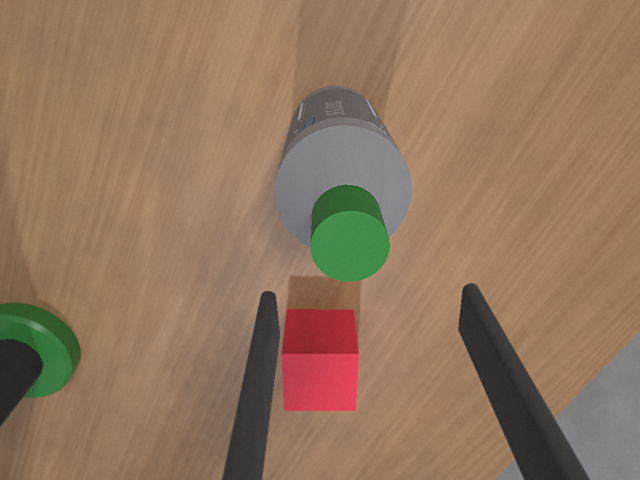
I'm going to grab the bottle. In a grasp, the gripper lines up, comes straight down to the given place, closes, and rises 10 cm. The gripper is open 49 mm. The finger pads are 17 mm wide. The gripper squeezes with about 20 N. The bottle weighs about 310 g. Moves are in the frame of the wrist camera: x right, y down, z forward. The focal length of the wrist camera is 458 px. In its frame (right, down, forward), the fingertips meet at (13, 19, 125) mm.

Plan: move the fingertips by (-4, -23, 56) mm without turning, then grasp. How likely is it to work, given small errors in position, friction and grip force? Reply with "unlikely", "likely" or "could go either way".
likely

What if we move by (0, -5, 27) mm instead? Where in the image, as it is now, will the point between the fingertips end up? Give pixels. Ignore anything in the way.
(359, 282)
